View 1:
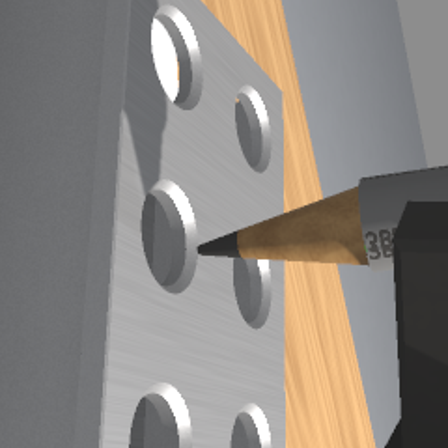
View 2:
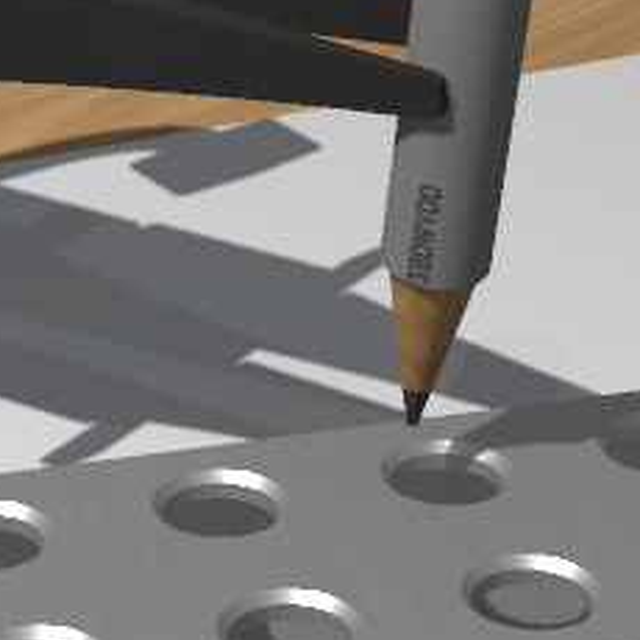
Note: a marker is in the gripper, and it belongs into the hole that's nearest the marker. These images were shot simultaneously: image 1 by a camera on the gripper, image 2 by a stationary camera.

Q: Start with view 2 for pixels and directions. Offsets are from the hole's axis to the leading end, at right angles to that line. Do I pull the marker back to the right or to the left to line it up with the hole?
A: right
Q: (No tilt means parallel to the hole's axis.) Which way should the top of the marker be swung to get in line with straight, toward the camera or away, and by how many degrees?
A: Away from the camera, 5°
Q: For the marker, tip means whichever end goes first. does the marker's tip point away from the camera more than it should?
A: yes
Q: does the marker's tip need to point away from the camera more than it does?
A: no
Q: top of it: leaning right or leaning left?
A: right
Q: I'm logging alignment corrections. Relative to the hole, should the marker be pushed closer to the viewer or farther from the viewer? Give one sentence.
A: It should be pushed closer to the viewer.
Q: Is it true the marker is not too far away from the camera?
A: No
